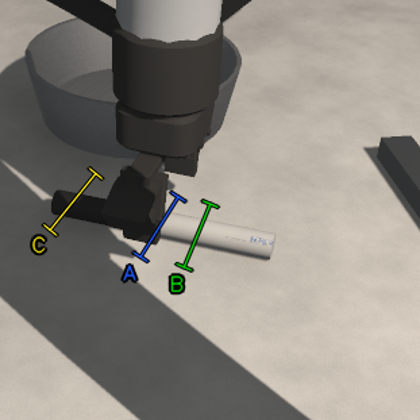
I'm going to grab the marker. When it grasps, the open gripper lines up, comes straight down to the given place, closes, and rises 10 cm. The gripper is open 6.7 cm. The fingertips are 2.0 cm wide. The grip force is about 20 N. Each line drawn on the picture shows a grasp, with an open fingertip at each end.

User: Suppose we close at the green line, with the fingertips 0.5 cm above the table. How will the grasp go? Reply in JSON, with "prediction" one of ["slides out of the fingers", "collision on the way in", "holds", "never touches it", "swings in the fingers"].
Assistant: {"prediction": "holds"}
